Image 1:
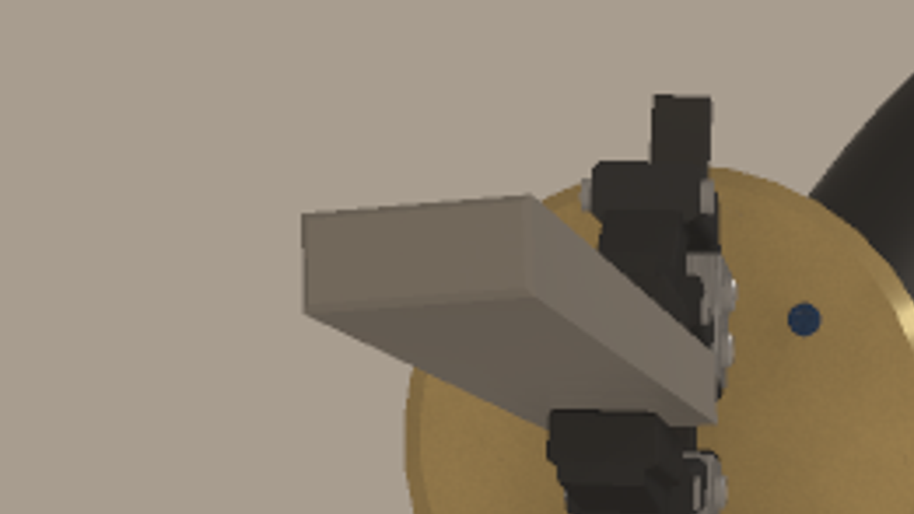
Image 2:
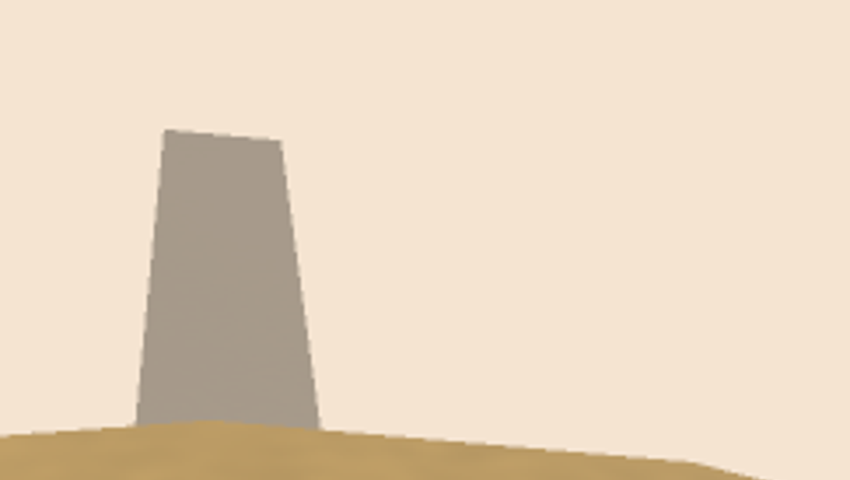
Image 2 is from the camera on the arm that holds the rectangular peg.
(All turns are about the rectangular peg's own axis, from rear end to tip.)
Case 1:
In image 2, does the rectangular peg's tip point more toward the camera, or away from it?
away

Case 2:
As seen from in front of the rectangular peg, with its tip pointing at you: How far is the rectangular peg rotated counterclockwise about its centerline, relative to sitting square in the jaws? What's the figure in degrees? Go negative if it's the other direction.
5

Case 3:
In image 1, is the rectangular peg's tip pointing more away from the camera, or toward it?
toward
